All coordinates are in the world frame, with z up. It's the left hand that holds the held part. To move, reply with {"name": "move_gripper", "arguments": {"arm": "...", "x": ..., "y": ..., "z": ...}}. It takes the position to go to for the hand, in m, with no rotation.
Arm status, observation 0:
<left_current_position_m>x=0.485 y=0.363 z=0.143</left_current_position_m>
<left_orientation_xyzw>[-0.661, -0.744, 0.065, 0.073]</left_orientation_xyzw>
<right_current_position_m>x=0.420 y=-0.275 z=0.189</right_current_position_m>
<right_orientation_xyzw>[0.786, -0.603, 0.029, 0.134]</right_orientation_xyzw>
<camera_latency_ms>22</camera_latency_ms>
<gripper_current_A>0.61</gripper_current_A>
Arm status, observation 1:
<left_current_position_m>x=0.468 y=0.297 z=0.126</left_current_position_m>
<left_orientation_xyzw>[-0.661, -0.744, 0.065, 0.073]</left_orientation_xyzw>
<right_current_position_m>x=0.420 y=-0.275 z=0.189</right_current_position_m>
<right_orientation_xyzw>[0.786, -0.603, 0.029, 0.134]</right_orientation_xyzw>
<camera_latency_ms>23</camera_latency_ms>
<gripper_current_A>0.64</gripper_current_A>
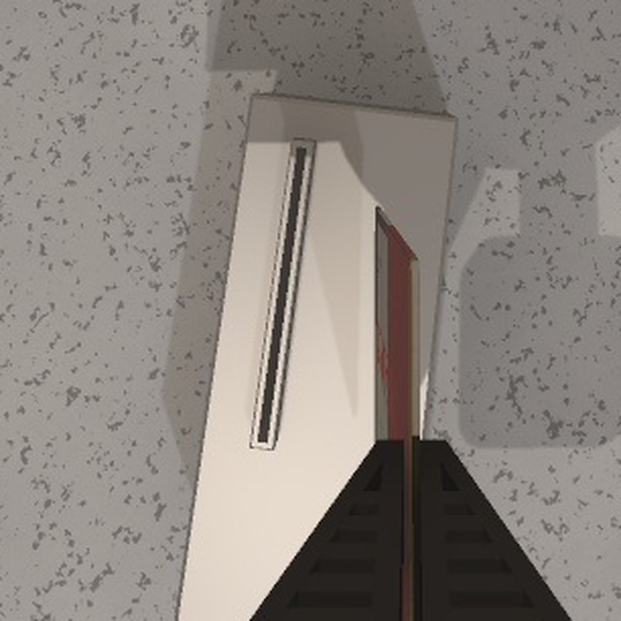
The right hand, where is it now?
x=0.420 y=-0.275 z=0.189

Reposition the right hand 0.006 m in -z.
{"name": "move_gripper", "arguments": {"arm": "right", "x": 0.420, "y": -0.275, "z": 0.183}}
